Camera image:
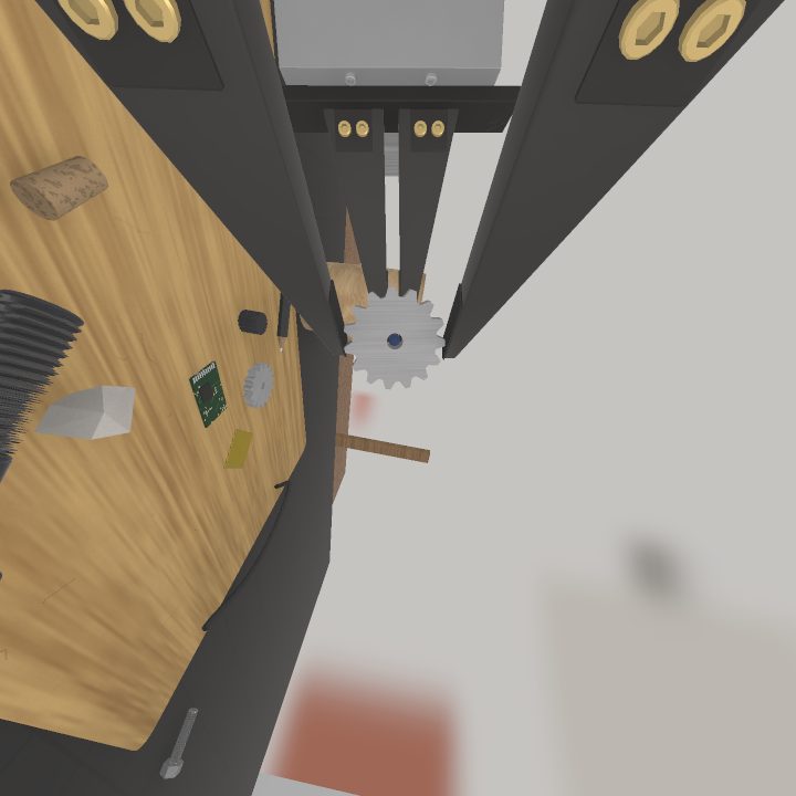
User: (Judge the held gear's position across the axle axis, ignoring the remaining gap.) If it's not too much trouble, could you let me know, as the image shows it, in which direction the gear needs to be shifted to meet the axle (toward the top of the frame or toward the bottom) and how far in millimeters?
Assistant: Toward the bottom of the frame, 4.0 mm
